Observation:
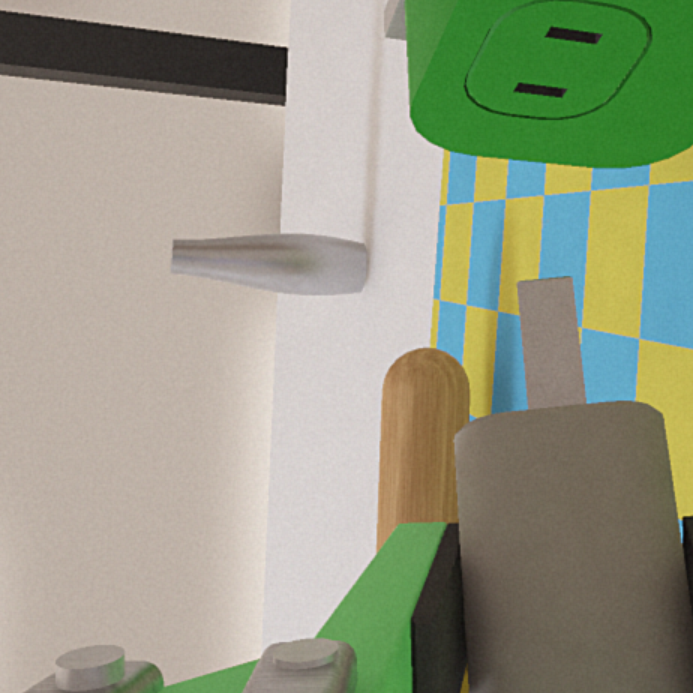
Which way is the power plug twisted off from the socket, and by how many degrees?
Counterclockwise, 21.3°

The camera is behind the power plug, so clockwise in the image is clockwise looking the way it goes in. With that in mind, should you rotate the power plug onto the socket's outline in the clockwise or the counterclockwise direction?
Rotate it in the clockwise direction.

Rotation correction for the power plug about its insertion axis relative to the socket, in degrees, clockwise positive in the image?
+21.3

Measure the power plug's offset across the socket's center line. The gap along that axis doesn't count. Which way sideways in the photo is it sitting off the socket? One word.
left

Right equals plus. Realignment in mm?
4.5 mm

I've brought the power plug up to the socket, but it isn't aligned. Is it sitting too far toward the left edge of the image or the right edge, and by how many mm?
The left edge, 4.5 mm
